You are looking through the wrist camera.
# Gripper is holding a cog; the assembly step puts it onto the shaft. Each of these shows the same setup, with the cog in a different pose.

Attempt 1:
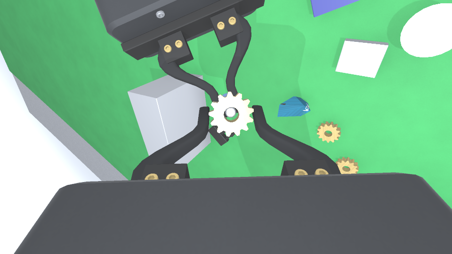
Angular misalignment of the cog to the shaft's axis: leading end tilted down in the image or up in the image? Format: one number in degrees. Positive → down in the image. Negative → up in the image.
0
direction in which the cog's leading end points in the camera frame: [-0.02, -0.20, 0.98]
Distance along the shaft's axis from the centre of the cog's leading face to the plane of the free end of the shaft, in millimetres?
Can't tell exactly from nearly end-on: probably 0 to 14 mm. A side view would settle it.

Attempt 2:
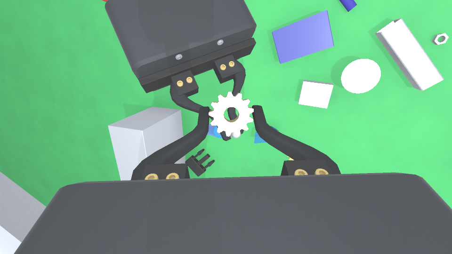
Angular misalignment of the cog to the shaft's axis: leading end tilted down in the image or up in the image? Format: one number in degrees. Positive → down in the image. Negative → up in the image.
-10
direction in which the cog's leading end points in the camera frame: [-0.02, -0.20, 0.98]
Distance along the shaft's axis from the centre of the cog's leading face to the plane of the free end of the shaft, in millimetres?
Can't tell exactly at this size: probably 25 to 42 mm. A closer look would help.

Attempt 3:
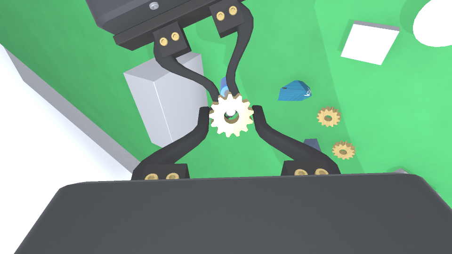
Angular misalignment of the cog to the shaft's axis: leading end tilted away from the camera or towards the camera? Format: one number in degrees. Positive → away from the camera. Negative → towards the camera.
0
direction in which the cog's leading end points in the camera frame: [-0.02, -0.34, 0.94]
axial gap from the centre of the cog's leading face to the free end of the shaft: 0.2 mm

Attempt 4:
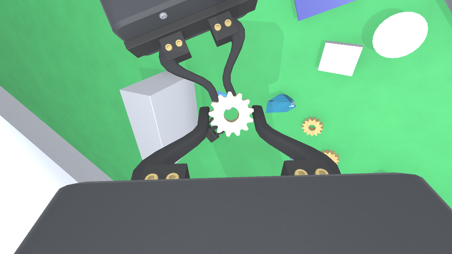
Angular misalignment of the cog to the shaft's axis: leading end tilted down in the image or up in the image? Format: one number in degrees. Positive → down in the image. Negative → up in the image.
0
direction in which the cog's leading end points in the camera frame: [-0.02, -0.20, 0.98]
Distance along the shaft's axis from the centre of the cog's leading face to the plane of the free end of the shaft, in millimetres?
Can't tell exactly from nearly end-on: probably 14 to 30 mm. A side view would settle it.

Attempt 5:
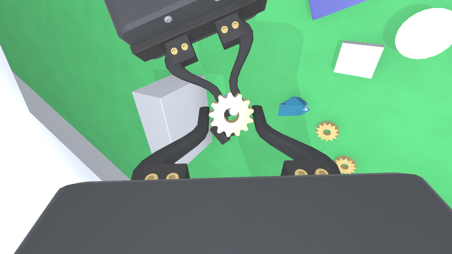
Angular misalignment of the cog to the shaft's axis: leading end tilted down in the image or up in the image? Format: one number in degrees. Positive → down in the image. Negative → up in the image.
-3
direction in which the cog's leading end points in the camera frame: [-0.03, -0.25, 0.97]
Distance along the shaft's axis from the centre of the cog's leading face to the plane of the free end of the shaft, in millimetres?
Can't tell exactly from nearly end-on: probably 8 to 23 mm. A side view would settle it.

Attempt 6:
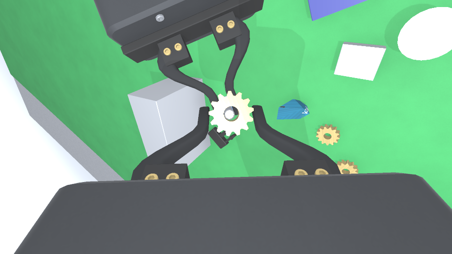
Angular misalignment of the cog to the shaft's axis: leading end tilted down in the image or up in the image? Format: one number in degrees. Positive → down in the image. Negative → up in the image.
3
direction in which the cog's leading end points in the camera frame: [-0.01, -0.13, 0.99]
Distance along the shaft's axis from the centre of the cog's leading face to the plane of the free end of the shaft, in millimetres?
Can't tell exactly from nearly end-on: probably 0 to 15 mm. A side view would settle it.

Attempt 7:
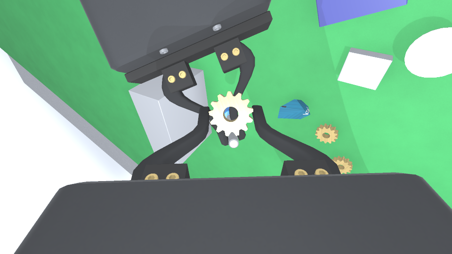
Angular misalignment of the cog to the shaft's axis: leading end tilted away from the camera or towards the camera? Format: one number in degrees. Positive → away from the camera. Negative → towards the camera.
11
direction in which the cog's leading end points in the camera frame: [0.09, -0.17, 0.98]
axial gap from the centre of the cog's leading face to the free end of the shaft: 2.8 mm
